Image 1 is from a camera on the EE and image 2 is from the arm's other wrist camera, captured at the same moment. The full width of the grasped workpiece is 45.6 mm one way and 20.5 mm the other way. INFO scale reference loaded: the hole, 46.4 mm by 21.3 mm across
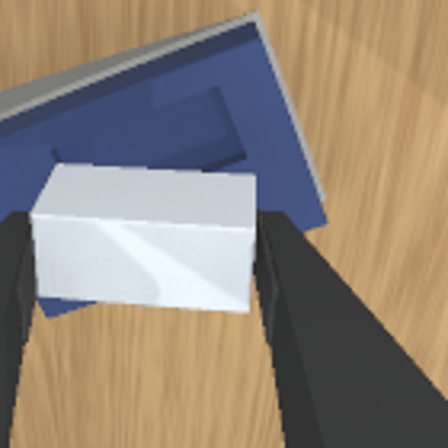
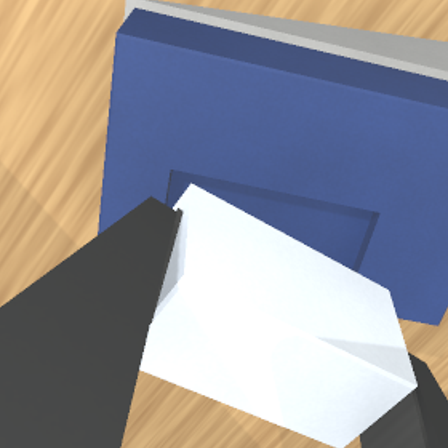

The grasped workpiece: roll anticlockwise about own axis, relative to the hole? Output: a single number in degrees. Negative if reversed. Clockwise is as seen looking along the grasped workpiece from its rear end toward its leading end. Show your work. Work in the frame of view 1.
Across its leading end, its midline runs from [62, 201] to [251, 213]
Matched to the hole, that would run from [71, 234] to [245, 179]
So it's rolled about 23° clockwise
Answer: -23

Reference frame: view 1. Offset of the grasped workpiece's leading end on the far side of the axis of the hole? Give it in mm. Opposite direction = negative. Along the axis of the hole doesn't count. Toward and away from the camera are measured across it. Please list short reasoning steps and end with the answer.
View 1: leading end at [155, 207], hole at [148, 154]
View 2: leading end at [265, 274], hole at [266, 230]
Let g be the gap along the axis, d the offset away from view 1's camera, and s the offset to the right in view 1
s ≈ 2.5 mm
In view 1 it looks 12.3 mm out along the axis: 0.4 g + 0.92 d - 0.01 s = 12.3
In view 2 it looks 8.3 mm out along the axis: 0.57 g - 0.67 d - 0.47 s = 8.3
Solving: g = 21.4 mm, d = 4.1 mm
Answer: 4.1

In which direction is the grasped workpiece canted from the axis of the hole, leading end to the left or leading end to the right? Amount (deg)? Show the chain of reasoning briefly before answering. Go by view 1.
Leading end at [155, 207]
20 mm back along its center line: [144, 253]
If it were straight, that would be at [153, 251]
The difference has a component of 9.0 px to the left
At about 4.76 px/mm, that's 9.0 / 4.76 = 1.9 mm
Its rear end leans asin(1.9 / 20) = 5° that way, so its leading end points to the right
Answer: Right, 5 degrees

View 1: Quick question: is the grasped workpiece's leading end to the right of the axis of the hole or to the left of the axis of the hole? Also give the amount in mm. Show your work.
Leading end at [155, 207], hole at [148, 154]
Gap along the axis ≈ 21.5 mm
Pushed straight in, it lands at [157, 169]
Its miss has a component of 9.9 px to the right
Scale that way ≈ 3.9 px/mm
Offset = 9.9 / 3.9 = 2.5 mm
Answer: Right, 2.5 mm

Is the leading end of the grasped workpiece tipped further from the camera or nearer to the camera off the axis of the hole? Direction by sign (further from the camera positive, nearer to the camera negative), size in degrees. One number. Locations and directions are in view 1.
-1
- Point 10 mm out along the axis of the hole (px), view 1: [147, 170]
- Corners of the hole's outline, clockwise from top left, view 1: [49, 150], [218, 85], [248, 158], [83, 218]
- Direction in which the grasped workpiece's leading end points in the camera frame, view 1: [0.12, -0.45, 0.88]
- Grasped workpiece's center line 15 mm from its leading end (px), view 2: [269, 330]
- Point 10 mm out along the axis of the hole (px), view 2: [265, 257]
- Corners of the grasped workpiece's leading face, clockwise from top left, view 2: [192, 185], [384, 288], [324, 346], [137, 258]
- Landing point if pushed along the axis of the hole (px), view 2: [269, 213]

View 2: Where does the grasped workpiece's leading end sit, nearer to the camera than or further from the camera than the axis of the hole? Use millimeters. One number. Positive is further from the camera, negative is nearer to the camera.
-4.8

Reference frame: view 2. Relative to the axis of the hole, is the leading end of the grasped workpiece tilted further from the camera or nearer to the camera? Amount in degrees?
Nearer, 2 degrees

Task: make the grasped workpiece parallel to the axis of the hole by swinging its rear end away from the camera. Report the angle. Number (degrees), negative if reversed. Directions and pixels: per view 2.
-2
